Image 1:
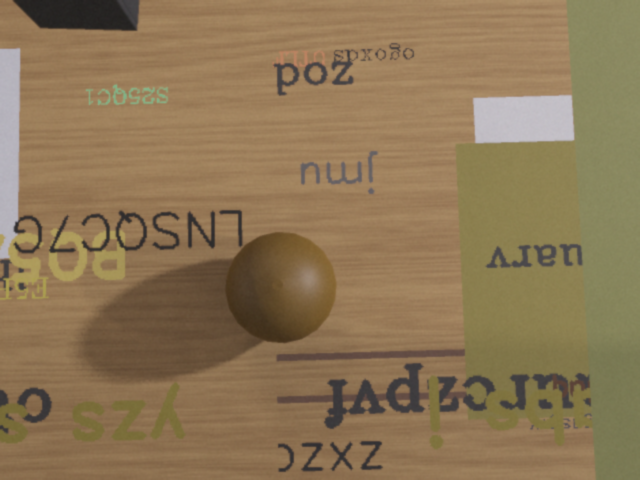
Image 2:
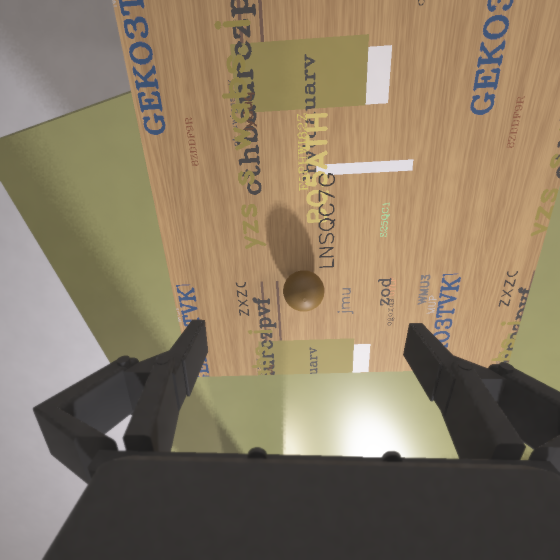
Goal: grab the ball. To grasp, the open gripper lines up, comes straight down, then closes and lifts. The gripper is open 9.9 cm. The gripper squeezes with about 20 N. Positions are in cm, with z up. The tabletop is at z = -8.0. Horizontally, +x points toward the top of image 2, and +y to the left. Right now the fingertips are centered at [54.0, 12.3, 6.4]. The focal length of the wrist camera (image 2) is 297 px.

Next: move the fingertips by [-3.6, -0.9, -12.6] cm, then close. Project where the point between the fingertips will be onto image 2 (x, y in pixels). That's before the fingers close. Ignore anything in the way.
[305, 295]

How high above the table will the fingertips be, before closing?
1.8 cm

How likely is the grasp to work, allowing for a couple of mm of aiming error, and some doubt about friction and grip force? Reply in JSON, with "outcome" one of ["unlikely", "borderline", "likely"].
{"outcome": "likely"}

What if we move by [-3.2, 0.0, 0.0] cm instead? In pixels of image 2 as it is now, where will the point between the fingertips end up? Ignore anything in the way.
[303, 388]

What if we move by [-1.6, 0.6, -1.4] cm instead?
[293, 347]

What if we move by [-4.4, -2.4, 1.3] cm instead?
[351, 425]

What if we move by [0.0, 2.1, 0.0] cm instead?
[263, 337]
